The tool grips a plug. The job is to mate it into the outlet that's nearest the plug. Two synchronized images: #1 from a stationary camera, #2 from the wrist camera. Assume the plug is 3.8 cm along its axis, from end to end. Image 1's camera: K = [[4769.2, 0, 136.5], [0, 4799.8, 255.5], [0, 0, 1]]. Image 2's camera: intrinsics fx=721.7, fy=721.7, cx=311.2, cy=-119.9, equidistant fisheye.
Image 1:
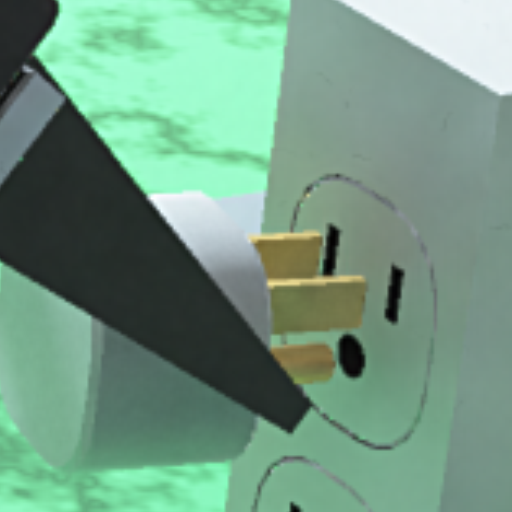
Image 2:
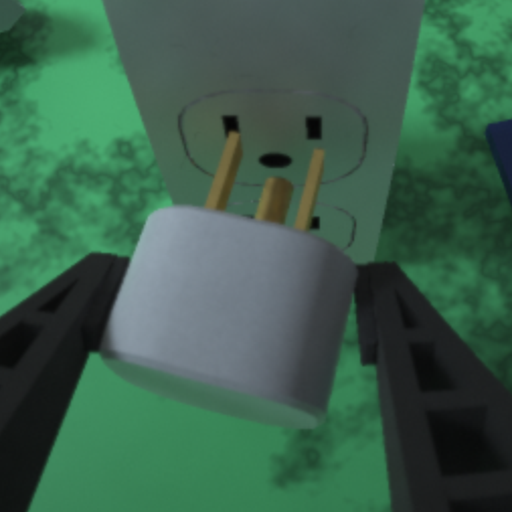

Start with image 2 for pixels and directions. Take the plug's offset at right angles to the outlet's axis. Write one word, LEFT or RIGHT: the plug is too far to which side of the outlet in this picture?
RIGHT
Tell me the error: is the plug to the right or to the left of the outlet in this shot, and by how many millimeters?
To the right, 1 millimeter
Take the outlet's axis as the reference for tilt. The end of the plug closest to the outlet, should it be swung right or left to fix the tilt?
It should be swung left.
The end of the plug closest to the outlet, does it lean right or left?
It leans right.
